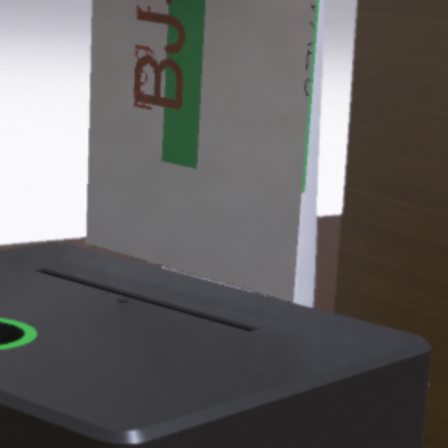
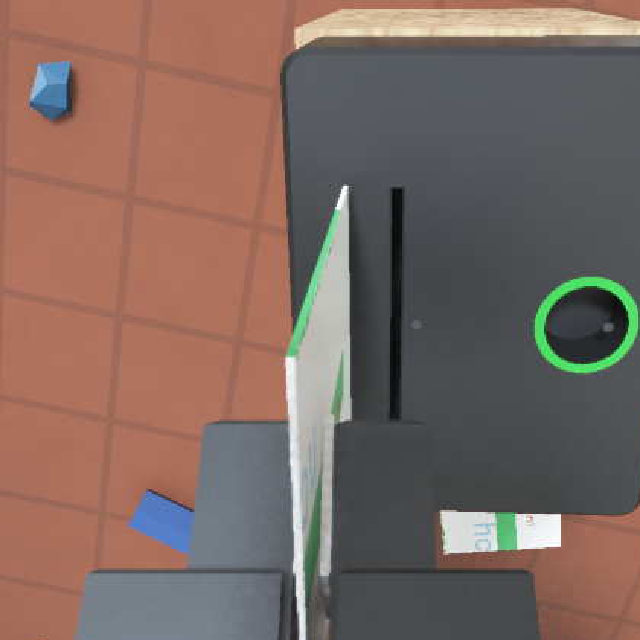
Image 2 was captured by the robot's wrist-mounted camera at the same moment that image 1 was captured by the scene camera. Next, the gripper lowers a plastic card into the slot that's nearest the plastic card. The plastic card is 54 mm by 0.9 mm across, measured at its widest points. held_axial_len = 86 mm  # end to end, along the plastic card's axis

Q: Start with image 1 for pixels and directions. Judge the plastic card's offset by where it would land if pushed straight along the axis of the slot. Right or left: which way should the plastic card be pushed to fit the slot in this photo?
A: It should be pushed to the left.
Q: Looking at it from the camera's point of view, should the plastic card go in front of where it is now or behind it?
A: front
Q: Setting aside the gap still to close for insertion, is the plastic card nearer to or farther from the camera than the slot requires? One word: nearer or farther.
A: farther
